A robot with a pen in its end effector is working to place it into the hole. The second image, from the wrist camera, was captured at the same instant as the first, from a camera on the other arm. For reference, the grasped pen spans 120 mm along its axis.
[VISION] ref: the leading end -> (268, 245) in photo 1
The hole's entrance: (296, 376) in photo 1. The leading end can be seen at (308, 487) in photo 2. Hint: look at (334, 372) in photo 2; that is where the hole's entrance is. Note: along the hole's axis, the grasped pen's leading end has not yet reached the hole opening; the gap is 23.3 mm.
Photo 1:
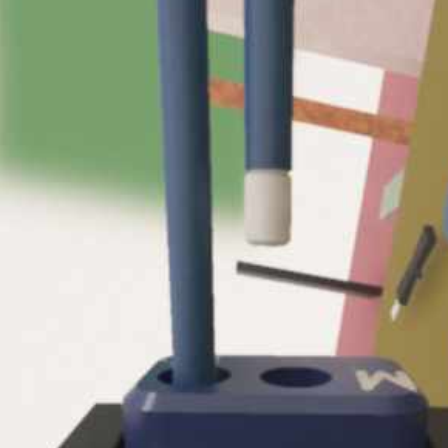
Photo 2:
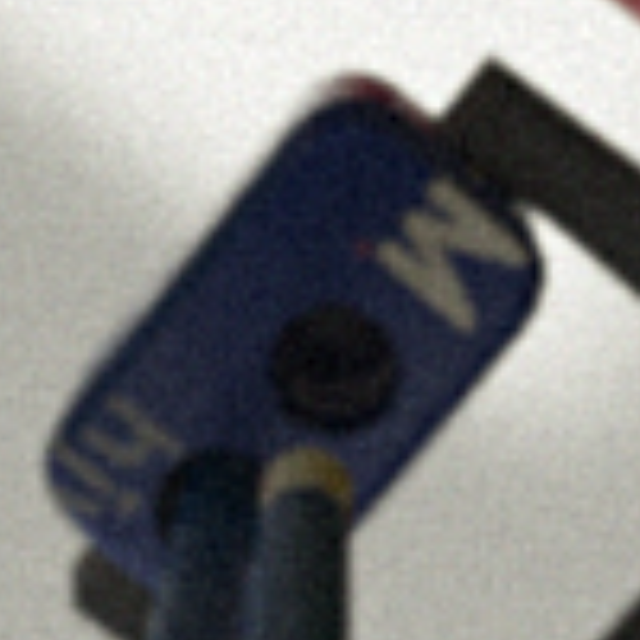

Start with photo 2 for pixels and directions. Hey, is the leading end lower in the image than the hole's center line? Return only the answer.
yes

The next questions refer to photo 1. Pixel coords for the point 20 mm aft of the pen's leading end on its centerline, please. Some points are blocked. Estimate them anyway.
(268, 117)

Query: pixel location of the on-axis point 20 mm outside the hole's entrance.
(298, 265)

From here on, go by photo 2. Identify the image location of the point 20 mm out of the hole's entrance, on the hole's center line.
(332, 424)

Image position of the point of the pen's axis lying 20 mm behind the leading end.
(303, 558)

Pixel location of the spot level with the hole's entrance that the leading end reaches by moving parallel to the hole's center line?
(313, 420)

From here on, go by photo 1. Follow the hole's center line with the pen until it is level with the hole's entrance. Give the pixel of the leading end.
(267, 378)
